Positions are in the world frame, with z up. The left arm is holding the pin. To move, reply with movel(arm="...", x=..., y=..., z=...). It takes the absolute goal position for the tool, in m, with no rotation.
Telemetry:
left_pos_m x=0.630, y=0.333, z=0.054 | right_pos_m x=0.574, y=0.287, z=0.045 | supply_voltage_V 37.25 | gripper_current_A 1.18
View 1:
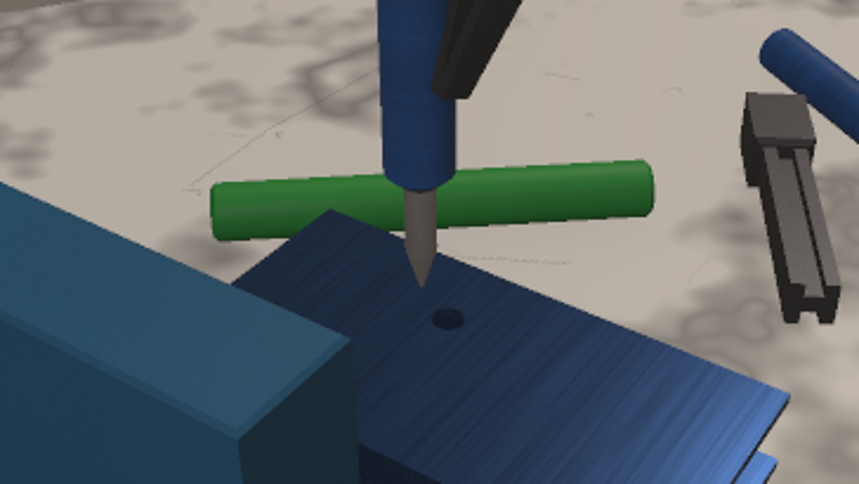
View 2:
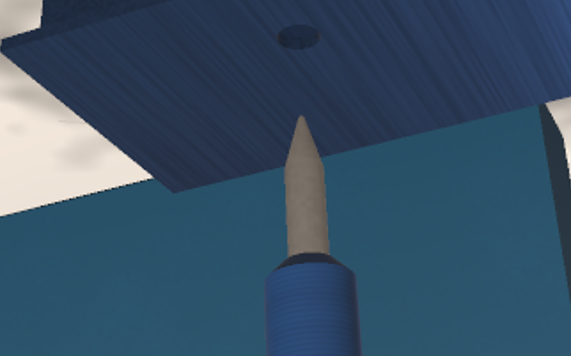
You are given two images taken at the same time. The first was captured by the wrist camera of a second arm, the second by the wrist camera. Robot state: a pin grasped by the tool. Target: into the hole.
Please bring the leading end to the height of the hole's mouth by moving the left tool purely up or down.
movel(arm="left", x=0.630, y=0.333, z=0.046)
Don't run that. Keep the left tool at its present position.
movel(arm="left", x=0.630, y=0.333, z=0.054)
